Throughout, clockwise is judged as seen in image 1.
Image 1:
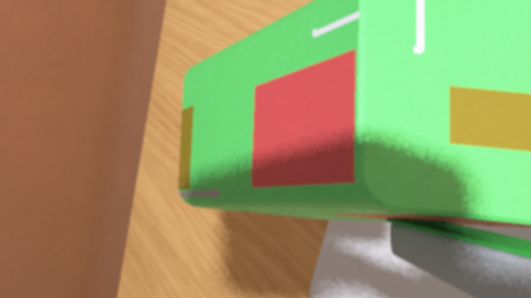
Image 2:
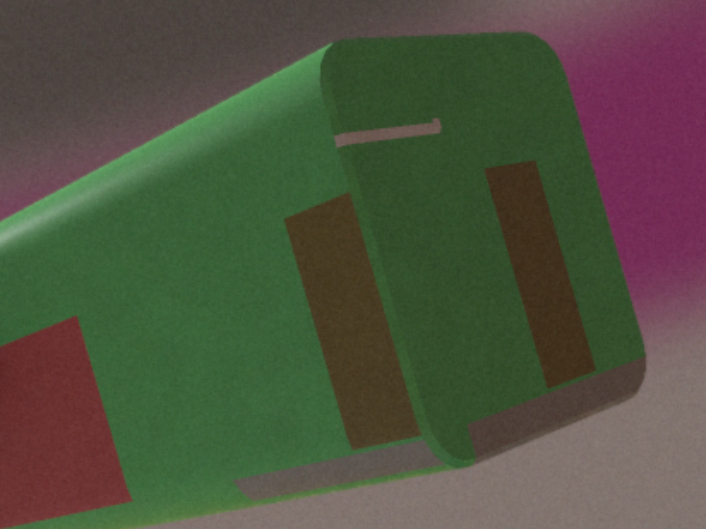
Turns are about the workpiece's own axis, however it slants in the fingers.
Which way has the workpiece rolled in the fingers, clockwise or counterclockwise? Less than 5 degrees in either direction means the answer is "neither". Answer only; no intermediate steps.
clockwise
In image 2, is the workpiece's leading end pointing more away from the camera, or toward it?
toward
